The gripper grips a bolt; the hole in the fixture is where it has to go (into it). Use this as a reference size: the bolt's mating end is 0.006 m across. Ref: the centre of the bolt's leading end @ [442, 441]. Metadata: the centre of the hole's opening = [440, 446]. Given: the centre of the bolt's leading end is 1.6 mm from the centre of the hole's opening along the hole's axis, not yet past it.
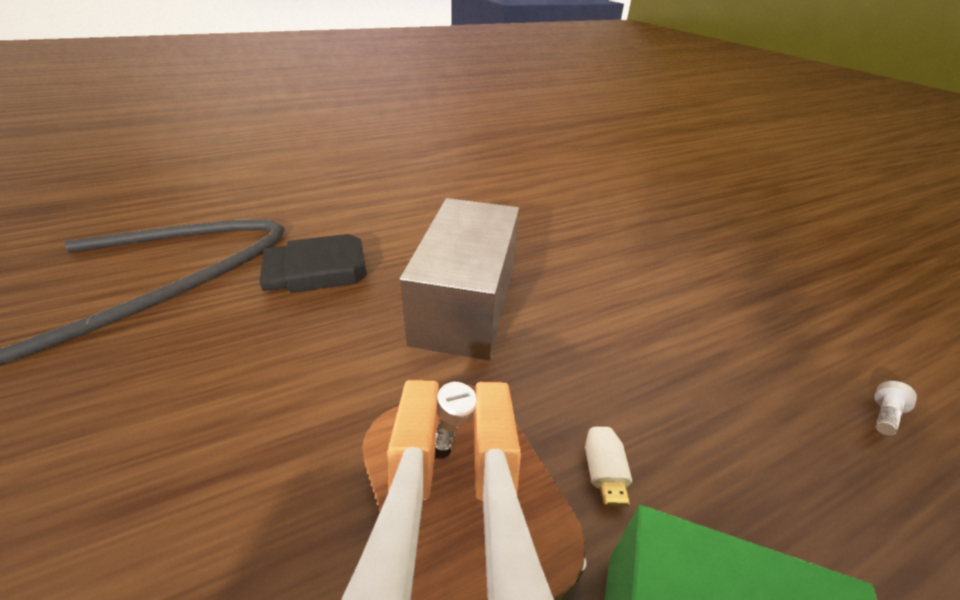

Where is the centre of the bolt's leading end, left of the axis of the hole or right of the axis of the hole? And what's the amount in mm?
Right, 0.5 mm
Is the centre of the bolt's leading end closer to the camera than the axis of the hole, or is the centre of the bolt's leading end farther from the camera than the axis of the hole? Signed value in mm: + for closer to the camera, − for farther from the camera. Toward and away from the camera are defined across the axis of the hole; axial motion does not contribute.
-0.5
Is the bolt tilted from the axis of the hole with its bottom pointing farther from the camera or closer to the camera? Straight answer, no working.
Farther
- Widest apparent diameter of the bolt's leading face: 18 px
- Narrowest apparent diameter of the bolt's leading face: 16 px
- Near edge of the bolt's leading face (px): [442, 450]
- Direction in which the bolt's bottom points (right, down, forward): [-0.25, 0.74, 0.62]
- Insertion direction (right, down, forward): [-0.03, 0.77, 0.64]
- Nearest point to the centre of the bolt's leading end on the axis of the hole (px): [440, 443]
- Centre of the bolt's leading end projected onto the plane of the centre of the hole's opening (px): [442, 444]
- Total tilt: 12°
